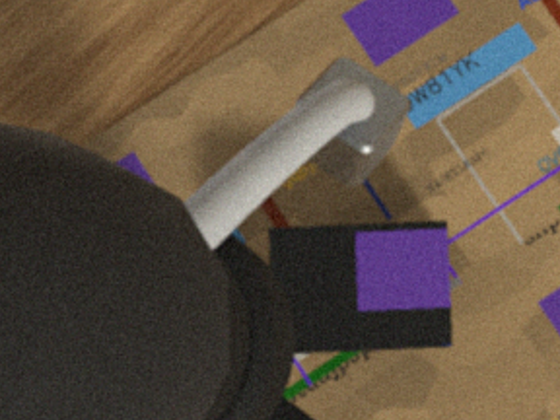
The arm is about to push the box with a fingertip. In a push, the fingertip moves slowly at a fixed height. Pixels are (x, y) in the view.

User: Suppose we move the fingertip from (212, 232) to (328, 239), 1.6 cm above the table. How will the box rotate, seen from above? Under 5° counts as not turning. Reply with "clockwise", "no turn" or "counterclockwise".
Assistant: clockwise
